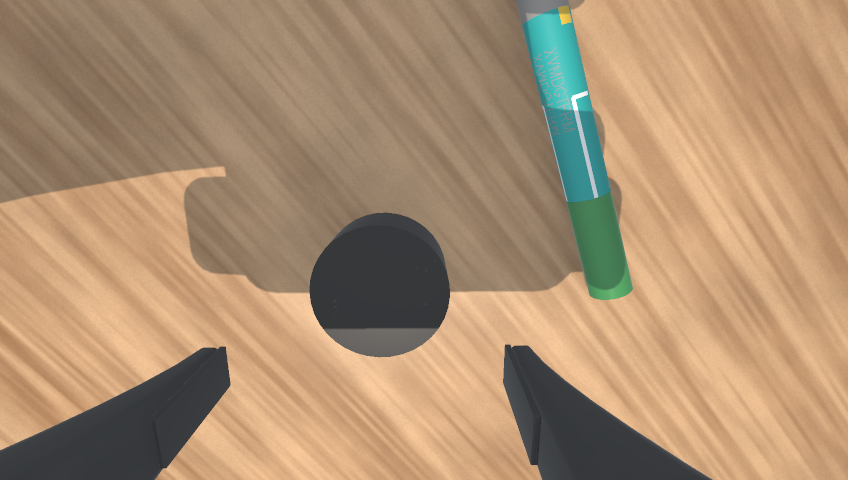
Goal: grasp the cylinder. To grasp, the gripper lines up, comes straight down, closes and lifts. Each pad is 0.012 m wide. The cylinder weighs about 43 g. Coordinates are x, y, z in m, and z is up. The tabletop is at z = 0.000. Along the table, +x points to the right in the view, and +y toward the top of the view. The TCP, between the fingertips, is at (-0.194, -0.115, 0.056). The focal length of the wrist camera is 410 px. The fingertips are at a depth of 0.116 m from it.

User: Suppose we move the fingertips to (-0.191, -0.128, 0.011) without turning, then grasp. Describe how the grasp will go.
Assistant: It slips out as the fingers close.
